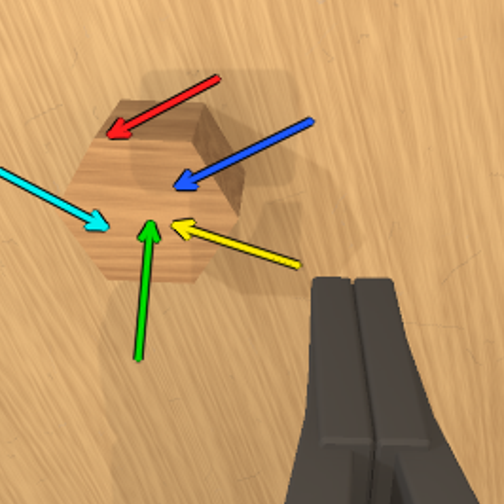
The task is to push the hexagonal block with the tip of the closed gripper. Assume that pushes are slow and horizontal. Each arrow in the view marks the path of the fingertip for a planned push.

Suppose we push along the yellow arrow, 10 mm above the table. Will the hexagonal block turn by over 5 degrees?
Yes
